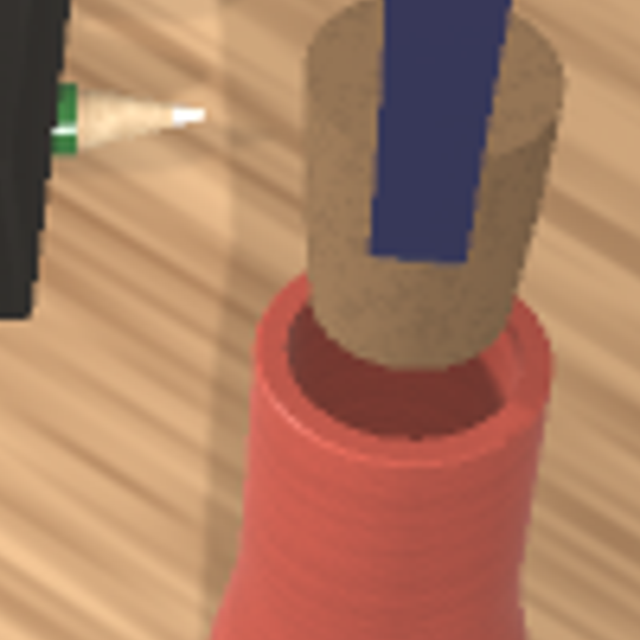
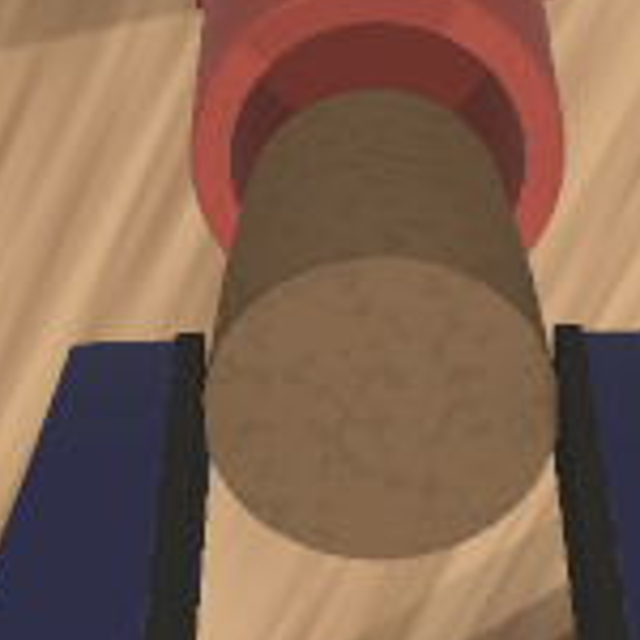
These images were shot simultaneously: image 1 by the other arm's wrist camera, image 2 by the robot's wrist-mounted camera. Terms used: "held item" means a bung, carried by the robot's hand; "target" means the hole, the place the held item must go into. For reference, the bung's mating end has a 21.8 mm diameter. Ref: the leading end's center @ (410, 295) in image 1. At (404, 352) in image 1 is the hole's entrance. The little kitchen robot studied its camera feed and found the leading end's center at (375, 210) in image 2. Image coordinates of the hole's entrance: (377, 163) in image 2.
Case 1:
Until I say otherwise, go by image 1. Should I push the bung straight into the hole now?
Yes. It's lined up and straight, so push it straight in.
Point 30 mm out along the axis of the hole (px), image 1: (430, 118)
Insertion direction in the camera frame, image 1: [-0.09, 0.74, 0.67]
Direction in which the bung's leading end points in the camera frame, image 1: [-0.09, 0.74, 0.67]
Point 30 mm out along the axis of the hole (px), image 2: (383, 374)
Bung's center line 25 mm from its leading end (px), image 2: (380, 393)
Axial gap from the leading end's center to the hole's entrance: 7 mm
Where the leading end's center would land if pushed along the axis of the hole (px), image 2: (373, 164)
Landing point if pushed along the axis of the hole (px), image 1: (404, 349)
